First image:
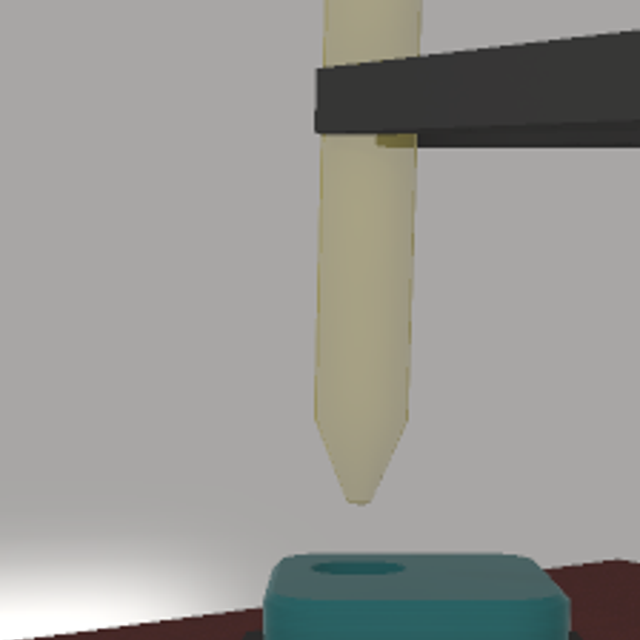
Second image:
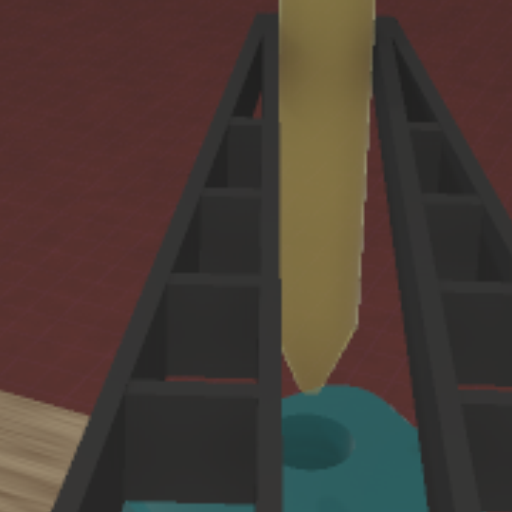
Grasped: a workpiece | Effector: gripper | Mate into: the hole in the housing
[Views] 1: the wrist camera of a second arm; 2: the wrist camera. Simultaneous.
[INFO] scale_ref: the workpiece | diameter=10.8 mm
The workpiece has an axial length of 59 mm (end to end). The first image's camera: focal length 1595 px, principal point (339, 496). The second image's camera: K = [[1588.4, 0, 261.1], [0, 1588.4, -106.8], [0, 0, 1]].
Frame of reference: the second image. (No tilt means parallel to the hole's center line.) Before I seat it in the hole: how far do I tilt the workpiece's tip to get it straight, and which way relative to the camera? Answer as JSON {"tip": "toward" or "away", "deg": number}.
{"tip": "toward", "deg": 2}
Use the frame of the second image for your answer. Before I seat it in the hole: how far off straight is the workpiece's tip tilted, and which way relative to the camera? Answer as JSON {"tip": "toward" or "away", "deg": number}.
{"tip": "away", "deg": 2}
